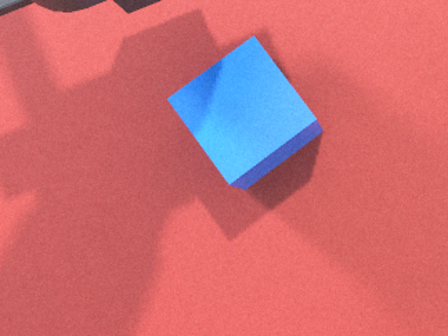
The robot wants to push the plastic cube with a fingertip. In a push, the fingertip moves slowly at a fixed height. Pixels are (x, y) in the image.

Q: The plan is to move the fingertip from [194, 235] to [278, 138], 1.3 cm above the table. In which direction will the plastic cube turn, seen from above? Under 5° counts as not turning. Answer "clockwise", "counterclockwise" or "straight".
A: counterclockwise
